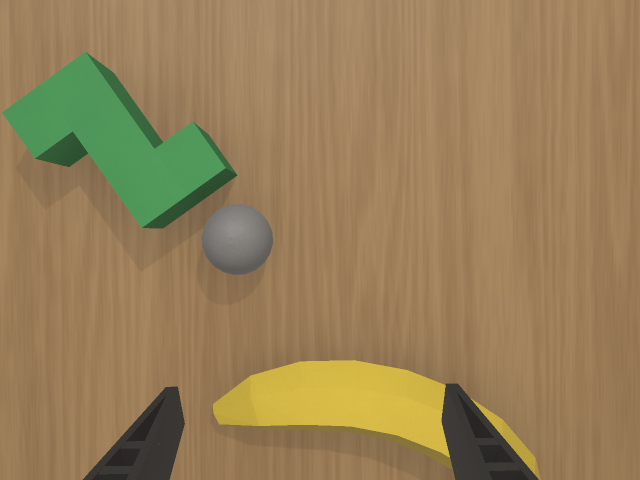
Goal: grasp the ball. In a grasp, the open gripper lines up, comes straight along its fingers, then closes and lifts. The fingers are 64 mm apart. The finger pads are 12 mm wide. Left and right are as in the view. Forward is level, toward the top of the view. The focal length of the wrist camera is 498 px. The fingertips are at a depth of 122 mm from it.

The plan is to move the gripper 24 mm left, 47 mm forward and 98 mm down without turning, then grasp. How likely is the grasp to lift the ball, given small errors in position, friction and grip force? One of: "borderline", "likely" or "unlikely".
borderline

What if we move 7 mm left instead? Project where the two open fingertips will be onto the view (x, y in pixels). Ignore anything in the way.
(155, 405) and (416, 402)

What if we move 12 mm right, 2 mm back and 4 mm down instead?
(233, 409) and (488, 406)

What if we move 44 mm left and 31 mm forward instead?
(0, 278) and (261, 274)

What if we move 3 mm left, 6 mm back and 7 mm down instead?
(176, 420) and (424, 417)

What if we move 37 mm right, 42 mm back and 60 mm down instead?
(329, 462) and (504, 461)

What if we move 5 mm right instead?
(202, 406) and (464, 403)
